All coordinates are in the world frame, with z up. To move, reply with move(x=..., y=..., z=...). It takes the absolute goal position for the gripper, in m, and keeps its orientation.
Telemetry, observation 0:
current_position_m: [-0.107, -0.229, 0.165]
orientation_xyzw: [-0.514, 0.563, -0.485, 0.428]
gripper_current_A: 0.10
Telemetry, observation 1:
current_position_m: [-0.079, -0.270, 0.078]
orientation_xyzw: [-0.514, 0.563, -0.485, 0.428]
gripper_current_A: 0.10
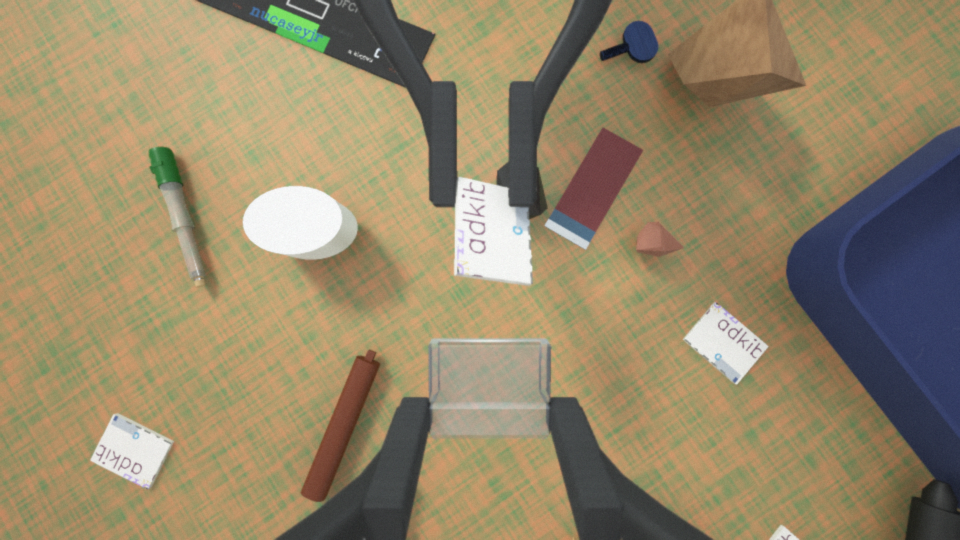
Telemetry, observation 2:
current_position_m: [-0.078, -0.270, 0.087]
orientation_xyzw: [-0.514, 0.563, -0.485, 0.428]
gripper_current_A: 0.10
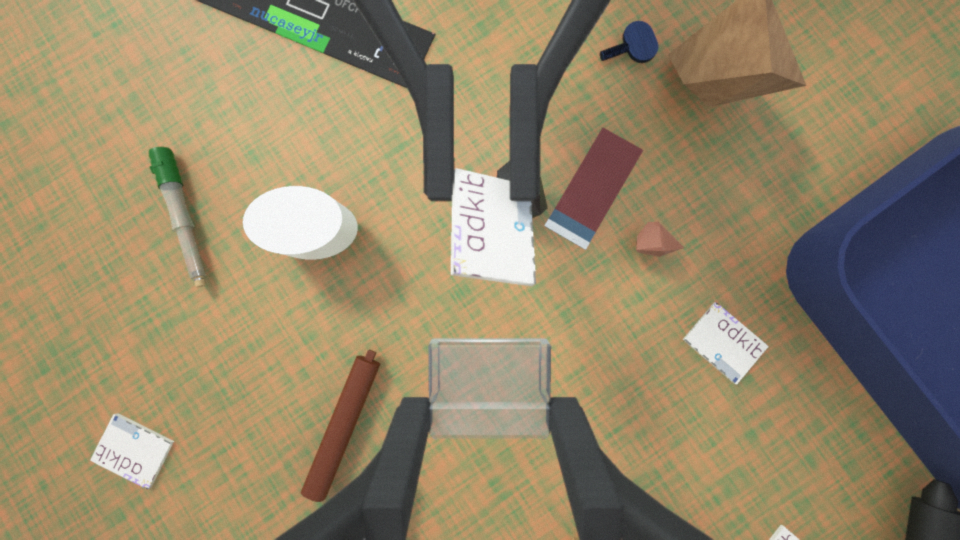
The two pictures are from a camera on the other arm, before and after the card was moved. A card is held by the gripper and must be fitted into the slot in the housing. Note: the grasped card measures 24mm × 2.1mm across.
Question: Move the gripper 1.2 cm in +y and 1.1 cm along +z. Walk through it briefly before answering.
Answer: Now at [-0.078, -0.270, 0.087]
Move by [0.000, 0.012, 0.011]
x: -0.078 + 0.000 = -0.078
y: -0.270 + 0.012 = -0.258
z: 0.087 + 0.011 = 0.098
Answer: move(x=-0.078, y=-0.258, z=0.098)
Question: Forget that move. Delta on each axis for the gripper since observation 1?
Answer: [0.001, 0.000, 0.009]
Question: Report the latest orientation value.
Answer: [-0.514, 0.563, -0.485, 0.428]
